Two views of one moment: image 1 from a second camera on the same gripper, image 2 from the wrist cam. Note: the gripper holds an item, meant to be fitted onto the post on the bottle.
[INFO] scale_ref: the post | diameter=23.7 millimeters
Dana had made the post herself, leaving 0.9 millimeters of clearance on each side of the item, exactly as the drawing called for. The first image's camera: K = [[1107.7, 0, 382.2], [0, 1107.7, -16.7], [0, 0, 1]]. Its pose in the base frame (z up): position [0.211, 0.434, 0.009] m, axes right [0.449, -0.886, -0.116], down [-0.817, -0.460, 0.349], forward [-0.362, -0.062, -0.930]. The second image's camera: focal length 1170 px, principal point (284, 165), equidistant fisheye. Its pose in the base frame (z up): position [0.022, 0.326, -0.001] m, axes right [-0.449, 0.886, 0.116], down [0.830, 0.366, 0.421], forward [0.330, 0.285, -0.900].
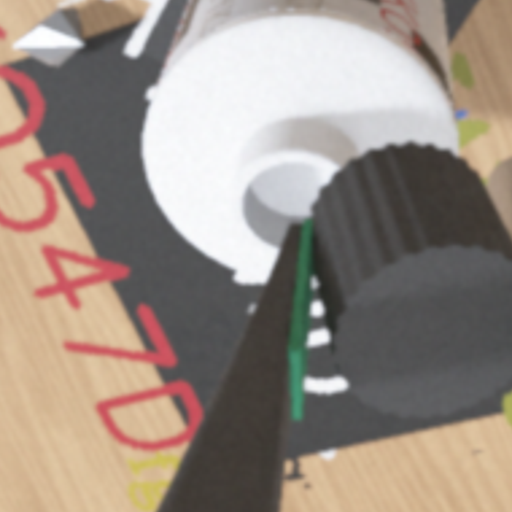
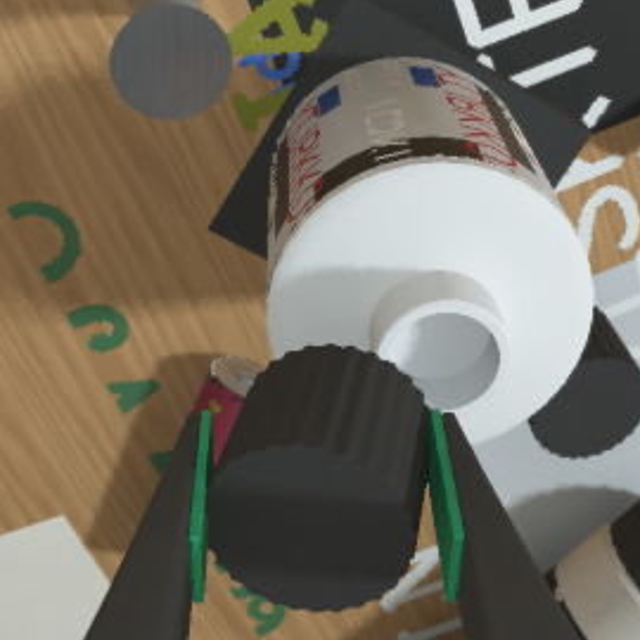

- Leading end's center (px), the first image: (399, 221)
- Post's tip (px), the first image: (295, 207)
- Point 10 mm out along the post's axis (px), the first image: (291, 243)
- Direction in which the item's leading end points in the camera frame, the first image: [-0.20, -0.40, 0.90]
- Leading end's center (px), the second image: (337, 426)
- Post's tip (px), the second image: (443, 363)
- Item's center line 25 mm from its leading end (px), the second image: (309, 522)
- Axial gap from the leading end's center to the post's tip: 11.1 mm
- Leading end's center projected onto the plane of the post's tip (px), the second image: (335, 390)
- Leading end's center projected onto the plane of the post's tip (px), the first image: (398, 183)
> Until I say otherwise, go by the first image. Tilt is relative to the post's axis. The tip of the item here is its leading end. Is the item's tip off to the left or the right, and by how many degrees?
The left, 11.3°
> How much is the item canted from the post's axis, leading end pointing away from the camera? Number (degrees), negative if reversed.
+1.2
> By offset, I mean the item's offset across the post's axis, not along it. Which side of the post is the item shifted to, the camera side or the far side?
The camera side, 6.2 mm.
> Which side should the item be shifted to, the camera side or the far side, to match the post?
The far side, 6.2 mm.
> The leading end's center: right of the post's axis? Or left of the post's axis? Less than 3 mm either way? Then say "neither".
Right
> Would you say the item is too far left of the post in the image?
No
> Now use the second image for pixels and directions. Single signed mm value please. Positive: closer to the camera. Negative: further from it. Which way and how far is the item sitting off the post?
-2.1
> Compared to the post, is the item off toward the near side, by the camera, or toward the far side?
Toward the far side, 2.1 mm.
